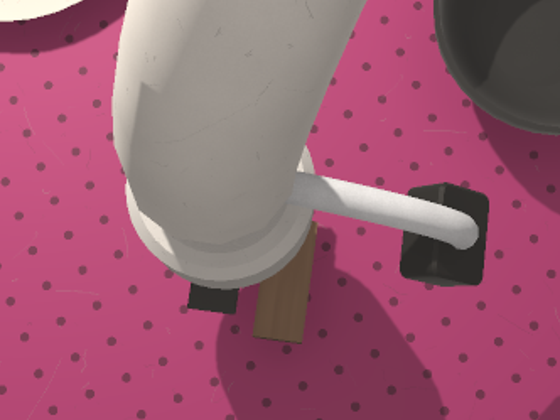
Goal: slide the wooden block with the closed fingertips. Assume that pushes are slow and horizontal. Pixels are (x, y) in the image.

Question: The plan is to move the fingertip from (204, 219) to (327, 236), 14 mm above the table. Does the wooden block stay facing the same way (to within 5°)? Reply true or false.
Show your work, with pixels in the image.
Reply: In the image, it goes mostly right.
The center of mass is at (285, 280).
The push's line passes above the center of mass.
Pushing right, above the center of mass, turns it clockwise.
Answer: false
